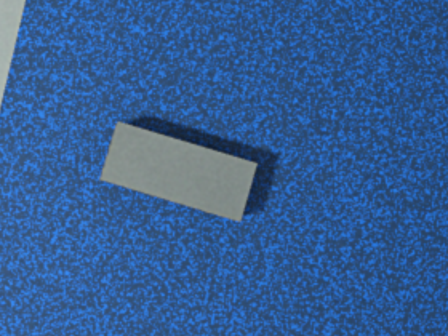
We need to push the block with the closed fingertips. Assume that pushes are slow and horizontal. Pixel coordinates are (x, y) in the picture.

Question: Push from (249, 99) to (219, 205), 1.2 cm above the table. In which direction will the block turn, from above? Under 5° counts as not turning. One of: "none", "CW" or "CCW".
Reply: CW
